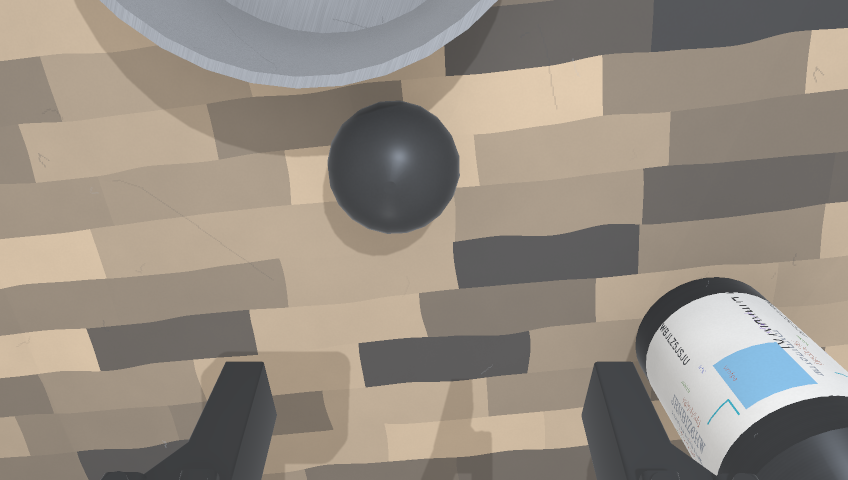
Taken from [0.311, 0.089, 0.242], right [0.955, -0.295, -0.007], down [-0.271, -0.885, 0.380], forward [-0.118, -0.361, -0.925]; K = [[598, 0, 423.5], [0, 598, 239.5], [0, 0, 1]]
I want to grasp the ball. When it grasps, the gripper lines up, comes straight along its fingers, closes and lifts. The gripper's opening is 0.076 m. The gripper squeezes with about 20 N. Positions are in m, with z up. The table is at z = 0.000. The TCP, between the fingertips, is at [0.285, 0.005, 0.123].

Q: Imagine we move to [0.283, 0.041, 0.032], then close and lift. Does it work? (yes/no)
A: yes
